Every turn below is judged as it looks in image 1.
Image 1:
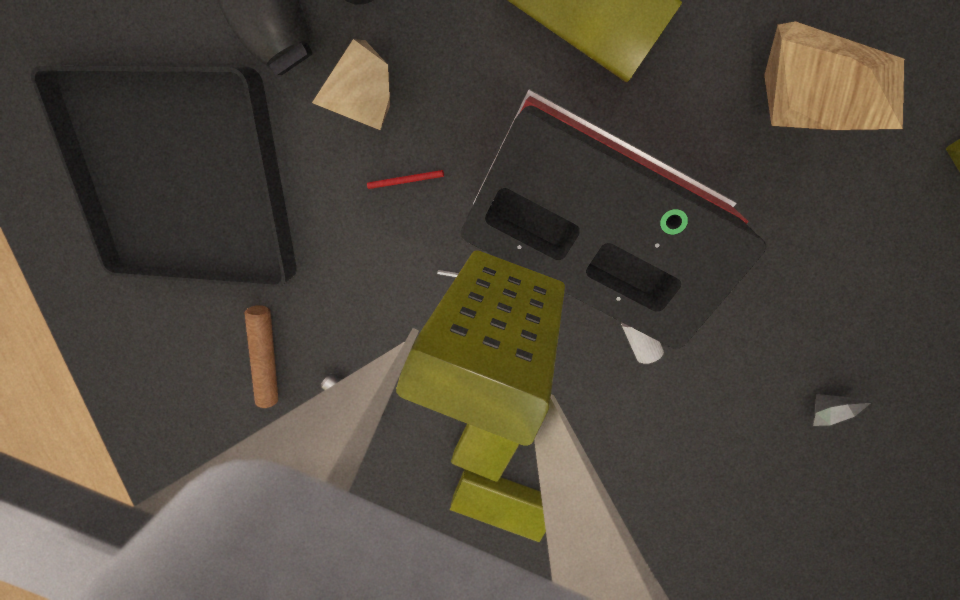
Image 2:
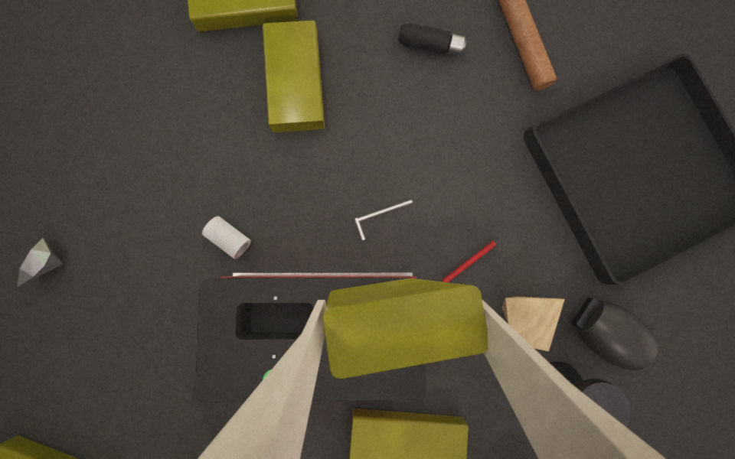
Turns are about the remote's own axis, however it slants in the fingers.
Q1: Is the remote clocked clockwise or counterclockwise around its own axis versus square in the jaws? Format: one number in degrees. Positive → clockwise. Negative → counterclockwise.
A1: -9
